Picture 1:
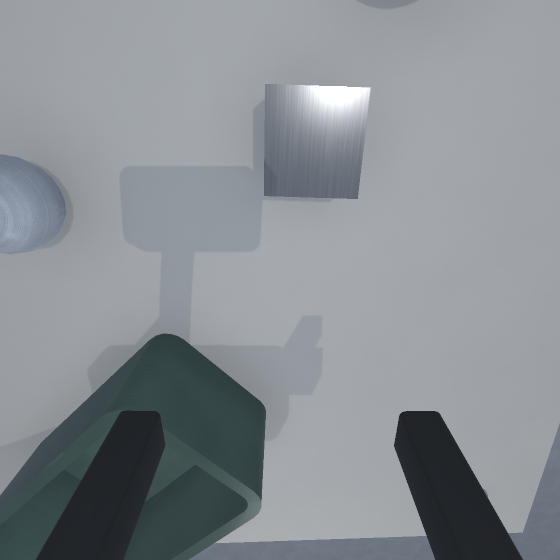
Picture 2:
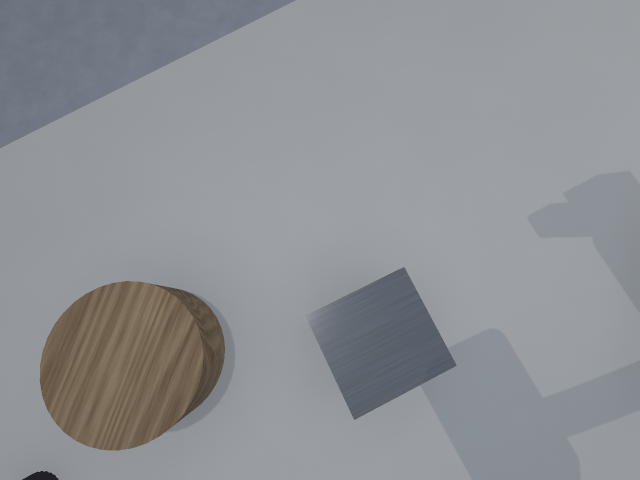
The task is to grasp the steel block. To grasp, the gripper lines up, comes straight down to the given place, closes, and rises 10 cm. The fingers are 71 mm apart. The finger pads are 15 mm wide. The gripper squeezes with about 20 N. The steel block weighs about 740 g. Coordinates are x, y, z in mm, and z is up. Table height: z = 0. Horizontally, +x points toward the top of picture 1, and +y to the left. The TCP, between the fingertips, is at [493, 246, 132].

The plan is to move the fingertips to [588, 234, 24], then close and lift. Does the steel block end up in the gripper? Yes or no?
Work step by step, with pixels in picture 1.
Open fingertips: [232, 107] and [378, 107]
Their height above the table: 24 mm
Way in: clear.
The fingers overlap it by 22 mm from their tips.
Width at the pads: 44 mm
Once gripped, the pads press on it head-on.
Weight: about 740 g
Center of mass: [310, 143], 19 mm horizontally from the middle of where it's gripped
The pads can hold that.
Answer: Yes

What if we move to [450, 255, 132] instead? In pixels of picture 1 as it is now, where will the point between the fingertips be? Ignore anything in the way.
[256, 521]

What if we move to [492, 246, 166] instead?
[279, 556]

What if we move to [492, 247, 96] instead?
[278, 361]

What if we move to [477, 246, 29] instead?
[279, 313]
